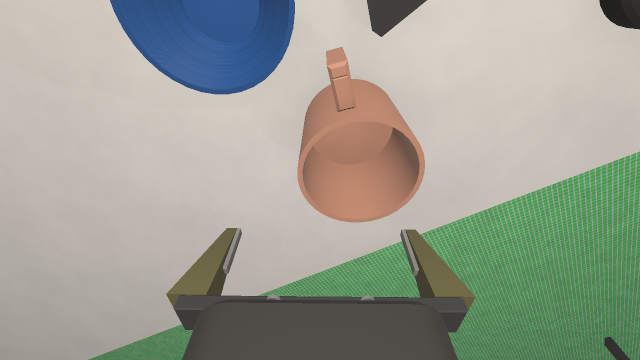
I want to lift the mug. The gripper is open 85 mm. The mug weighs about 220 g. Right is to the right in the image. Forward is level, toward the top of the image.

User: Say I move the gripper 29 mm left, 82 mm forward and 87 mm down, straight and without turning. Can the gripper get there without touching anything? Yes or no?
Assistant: No
